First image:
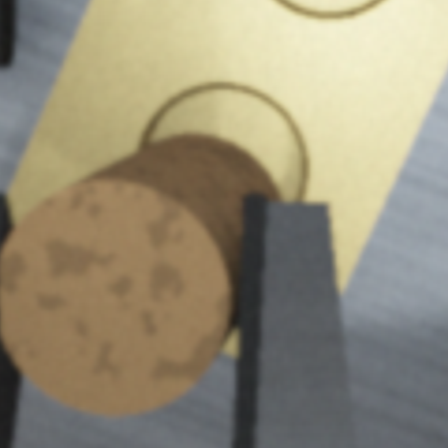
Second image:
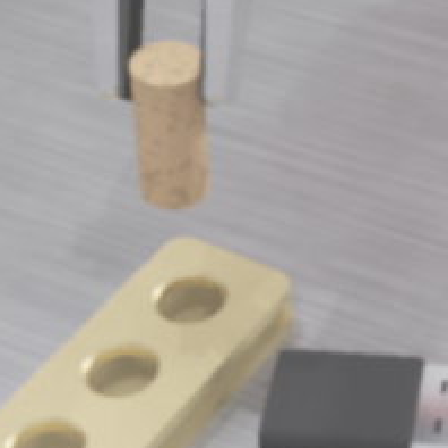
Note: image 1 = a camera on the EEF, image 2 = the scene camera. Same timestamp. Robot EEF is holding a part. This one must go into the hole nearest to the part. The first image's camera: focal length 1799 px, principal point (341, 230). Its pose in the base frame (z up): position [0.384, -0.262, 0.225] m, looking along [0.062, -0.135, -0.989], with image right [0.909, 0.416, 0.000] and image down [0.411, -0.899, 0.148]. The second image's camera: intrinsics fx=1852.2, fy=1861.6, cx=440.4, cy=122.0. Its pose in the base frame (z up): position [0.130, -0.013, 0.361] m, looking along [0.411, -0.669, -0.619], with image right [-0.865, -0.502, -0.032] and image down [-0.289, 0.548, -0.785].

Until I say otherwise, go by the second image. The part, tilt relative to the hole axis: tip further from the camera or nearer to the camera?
Further
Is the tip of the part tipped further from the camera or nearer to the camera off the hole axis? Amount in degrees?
Further, 1.7°
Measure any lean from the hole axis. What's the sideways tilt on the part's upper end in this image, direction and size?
Right, 4.0°
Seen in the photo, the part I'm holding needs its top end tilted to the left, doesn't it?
Yes
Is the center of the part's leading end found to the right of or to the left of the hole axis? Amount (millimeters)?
Right, 0.5 mm
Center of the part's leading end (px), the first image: (194, 224)
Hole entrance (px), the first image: (222, 169)
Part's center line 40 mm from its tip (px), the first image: (111, 298)
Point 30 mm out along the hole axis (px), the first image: (202, 203)
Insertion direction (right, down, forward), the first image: [0.00, -0.15, 0.99]
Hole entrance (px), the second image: (190, 297)
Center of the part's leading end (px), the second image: (174, 187)
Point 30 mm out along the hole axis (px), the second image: (176, 213)
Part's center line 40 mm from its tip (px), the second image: (166, 64)
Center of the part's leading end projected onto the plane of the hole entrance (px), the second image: (191, 295)
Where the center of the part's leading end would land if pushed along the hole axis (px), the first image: (221, 177)
